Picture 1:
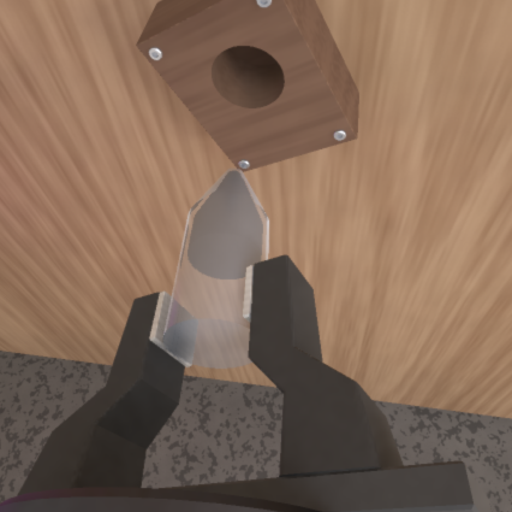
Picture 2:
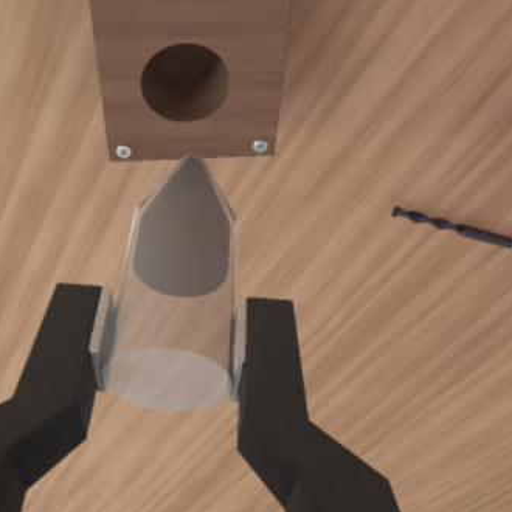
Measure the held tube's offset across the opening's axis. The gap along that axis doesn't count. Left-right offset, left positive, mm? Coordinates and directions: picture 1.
-3.6 mm
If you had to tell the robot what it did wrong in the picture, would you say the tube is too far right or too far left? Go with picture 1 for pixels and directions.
I'd say it's too far right.
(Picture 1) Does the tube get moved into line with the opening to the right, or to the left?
left
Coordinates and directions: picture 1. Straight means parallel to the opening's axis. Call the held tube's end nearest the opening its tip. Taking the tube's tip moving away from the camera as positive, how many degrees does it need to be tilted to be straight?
-8°
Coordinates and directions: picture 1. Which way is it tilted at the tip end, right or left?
left
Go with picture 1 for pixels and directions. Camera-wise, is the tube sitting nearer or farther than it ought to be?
farther
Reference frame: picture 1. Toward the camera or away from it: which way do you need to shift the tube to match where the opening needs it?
Toward
